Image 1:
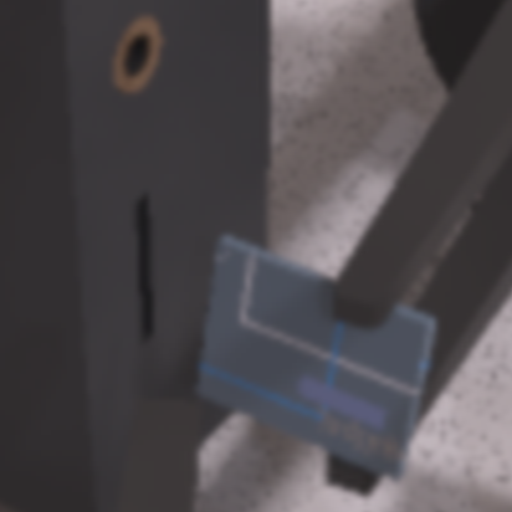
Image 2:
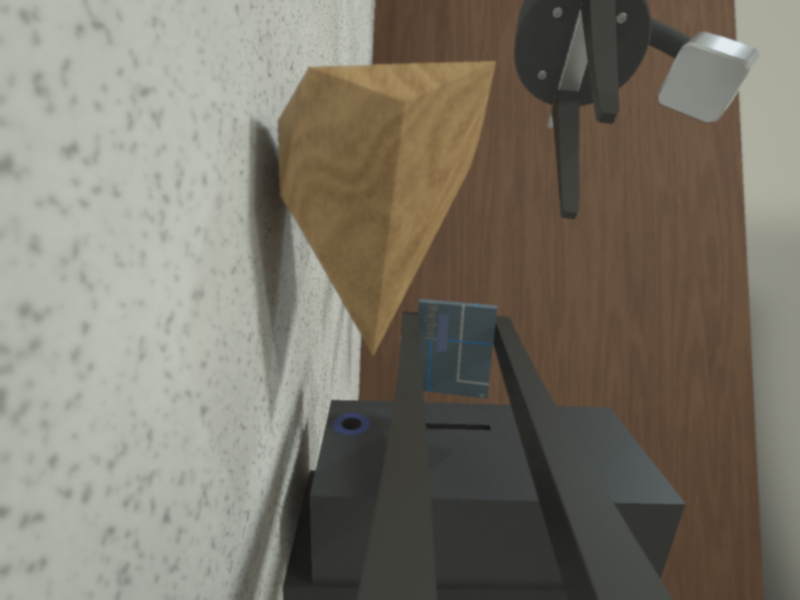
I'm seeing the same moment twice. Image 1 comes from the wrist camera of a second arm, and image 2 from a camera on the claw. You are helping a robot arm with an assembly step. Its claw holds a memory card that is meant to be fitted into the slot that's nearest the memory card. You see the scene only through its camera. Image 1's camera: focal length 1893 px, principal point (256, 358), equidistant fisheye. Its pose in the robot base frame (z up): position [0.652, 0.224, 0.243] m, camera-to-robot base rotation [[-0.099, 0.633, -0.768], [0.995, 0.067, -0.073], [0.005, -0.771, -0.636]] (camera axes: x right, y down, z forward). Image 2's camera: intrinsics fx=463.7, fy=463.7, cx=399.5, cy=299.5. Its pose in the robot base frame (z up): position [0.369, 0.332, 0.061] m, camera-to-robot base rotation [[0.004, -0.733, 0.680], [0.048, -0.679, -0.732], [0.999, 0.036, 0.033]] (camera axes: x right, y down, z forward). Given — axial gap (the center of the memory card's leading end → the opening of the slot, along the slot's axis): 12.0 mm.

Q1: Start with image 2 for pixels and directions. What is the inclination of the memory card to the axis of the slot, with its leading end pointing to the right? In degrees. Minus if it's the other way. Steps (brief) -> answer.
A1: Leading end at (451, 393)
30 mm back along its center line: (456, 309)
If it were straight, that would be at (459, 309)
The difference has a component of 2.2 px to the left
At about 3.25 px/mm, that's 2.2 / 3.25 = 0.7 mm
Its rear end leans asin(0.7 / 30) = 1° that way, so its leading end points to the right
Final answer: 1
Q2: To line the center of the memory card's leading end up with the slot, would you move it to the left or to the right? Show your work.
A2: Leading end at (451, 393), slot at (453, 426)
Gap along the axis ≈ 12.0 mm
Pushed straight in, it lands at (448, 423)
Its miss has a component of 6.0 px to the left
Scale that way ≈ 2.96 px/mm
Offset = 6.0 / 2.96 = 2.0 mm
Final answer: Right
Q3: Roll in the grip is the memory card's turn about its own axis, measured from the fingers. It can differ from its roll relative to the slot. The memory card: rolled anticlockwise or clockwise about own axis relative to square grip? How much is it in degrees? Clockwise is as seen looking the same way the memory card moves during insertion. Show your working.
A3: Across its leading end, its midline runs from (415, 388) to (487, 397)
Square in the fingers, that would run from (415, 392) to (487, 393)
So it's rolled about 11° clockwise
Final answer: 11° clockwise
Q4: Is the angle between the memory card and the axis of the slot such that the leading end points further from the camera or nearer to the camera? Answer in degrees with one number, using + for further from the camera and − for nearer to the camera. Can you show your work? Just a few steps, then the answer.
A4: Leading end at (451, 393)
30 mm back along its center line: (456, 309)
If it were straight, that would be at (459, 309)
The difference has a component of 0.2 px nearer to the camera
At about 1.16 px/mm, that's 0.2 / 1.16 = 0.2 mm
Its rear end leans asin(0.2 / 30) = 0° that way
Final answer: 0
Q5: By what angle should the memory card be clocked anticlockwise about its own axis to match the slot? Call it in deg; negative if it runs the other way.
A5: 12
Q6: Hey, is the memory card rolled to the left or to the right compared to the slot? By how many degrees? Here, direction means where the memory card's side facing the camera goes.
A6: 12° left
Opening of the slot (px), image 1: (145, 270)
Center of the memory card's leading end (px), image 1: (210, 315)
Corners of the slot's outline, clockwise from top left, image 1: (135, 202), (148, 191), (154, 334), (141, 346)
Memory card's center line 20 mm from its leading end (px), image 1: (337, 369)
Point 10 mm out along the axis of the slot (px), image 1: (205, 294)
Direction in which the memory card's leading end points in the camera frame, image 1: [-0.85, -0.36, 0.39]
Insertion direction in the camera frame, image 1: [-0.84, -0.34, 0.41]
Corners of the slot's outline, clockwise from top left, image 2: (416, 422), (489, 424), (491, 430), (417, 428)
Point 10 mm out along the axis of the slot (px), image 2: (456, 401)
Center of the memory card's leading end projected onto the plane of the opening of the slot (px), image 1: (138, 286)
